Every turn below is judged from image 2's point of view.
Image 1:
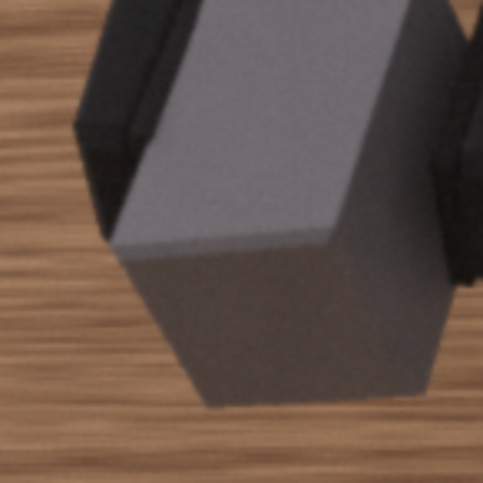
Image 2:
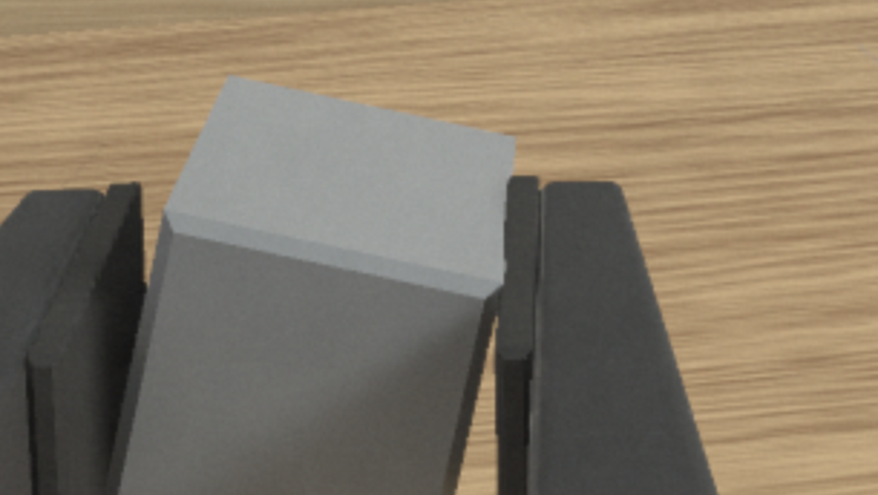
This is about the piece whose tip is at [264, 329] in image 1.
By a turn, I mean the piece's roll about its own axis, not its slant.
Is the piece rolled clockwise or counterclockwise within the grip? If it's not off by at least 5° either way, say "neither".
clockwise
